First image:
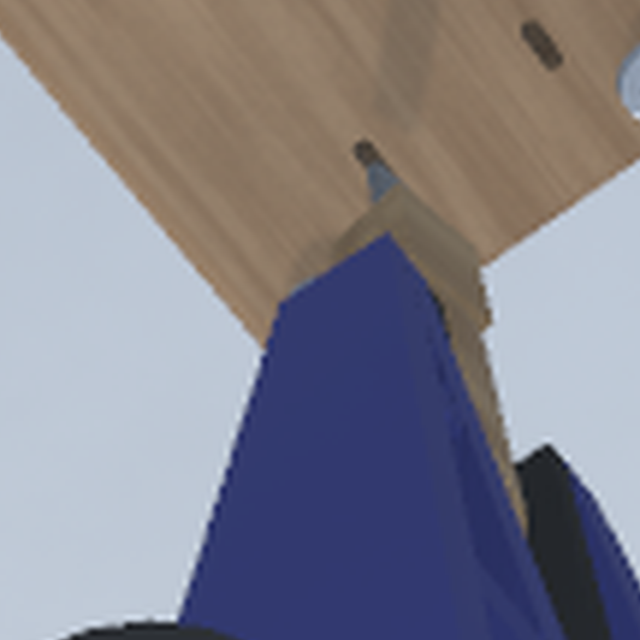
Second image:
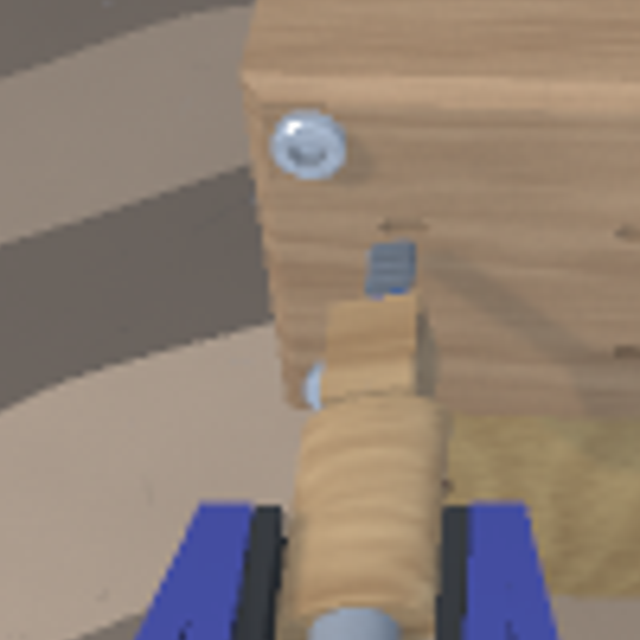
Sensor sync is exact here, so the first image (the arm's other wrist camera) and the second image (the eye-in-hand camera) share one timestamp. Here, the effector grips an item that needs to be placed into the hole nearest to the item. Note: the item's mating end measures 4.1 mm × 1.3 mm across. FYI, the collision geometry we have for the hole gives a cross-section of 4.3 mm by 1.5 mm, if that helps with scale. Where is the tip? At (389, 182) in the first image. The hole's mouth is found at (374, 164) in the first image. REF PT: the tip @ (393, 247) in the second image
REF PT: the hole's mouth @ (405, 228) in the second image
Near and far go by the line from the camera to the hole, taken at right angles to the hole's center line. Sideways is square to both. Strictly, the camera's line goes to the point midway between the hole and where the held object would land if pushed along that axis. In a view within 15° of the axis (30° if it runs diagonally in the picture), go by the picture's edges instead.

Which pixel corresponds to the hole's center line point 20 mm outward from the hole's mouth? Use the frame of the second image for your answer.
(379, 402)
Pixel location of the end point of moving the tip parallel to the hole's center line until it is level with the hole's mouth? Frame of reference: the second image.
(395, 230)
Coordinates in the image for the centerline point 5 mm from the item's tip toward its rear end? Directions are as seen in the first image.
(395, 212)
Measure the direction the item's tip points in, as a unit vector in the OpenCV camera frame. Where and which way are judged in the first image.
[0.00, -0.49, 0.87]
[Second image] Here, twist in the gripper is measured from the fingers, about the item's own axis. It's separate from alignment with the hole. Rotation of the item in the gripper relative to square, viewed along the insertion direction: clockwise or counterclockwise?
Counterclockwise
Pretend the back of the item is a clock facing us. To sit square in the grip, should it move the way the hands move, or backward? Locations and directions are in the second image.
It should move the way the hands move, 11°.
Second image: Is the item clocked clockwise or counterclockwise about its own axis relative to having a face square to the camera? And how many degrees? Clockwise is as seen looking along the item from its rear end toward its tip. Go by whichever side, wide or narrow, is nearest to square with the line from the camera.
Unclear from this view: probably between 8° clockwise and 35° counterclockwise. A closer look or another angle would help.
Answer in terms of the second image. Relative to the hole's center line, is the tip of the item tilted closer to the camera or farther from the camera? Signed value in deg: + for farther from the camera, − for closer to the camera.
5
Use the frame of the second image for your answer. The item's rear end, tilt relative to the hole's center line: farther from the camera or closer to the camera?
closer
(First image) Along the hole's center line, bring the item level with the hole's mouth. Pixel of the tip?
(384, 170)
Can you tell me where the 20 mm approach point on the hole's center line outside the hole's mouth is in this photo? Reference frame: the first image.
(426, 288)
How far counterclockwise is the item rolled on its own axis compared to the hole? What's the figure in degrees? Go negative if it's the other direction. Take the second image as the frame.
11
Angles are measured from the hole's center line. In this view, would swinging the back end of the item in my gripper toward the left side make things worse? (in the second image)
No
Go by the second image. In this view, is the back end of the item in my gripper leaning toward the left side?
No
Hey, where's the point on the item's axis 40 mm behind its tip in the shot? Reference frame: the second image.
(358, 605)
